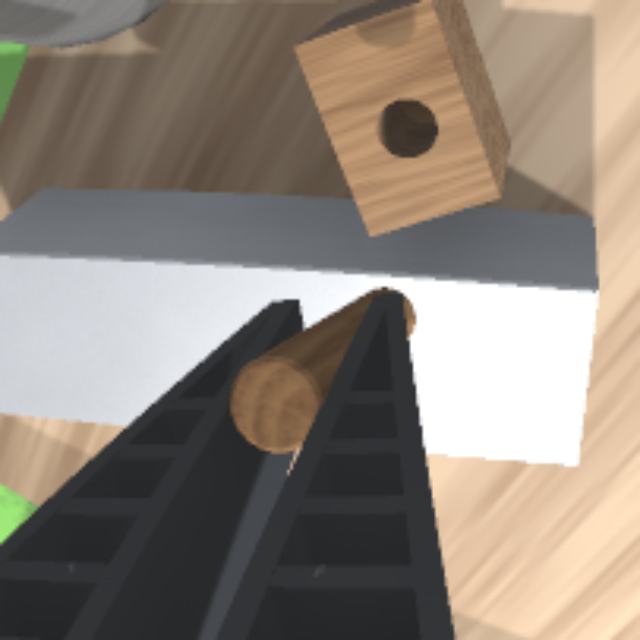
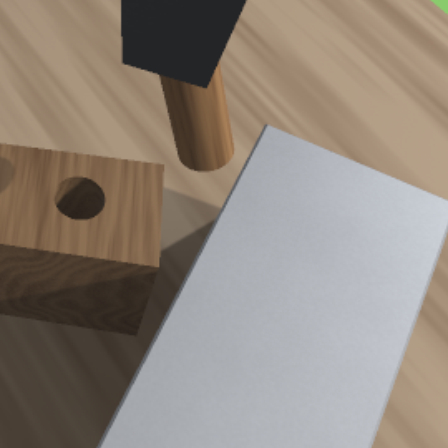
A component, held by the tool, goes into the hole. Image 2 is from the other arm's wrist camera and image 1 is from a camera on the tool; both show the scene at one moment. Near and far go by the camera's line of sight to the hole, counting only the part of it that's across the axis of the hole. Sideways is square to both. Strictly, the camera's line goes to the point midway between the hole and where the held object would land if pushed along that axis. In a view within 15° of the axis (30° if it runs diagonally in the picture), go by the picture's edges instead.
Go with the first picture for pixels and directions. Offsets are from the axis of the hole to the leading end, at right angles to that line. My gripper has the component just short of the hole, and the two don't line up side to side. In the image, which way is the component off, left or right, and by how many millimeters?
Right, 9.7 mm

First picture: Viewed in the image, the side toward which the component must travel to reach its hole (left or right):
Left

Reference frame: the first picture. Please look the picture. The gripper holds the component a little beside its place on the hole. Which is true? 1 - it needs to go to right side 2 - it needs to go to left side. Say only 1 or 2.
2

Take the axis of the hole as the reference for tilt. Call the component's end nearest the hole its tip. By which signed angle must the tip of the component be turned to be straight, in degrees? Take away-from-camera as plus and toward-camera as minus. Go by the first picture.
-17°

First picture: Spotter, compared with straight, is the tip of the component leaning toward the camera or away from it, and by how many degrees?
Away from the camera, 17°

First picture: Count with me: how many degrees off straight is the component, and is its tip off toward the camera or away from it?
17 degrees, away from the camera.

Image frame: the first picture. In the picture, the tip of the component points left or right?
right

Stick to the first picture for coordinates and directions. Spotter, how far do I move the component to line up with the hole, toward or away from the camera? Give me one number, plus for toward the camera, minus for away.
+19.4 mm

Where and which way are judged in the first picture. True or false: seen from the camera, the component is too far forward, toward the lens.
False

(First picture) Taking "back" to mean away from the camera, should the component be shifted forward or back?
forward
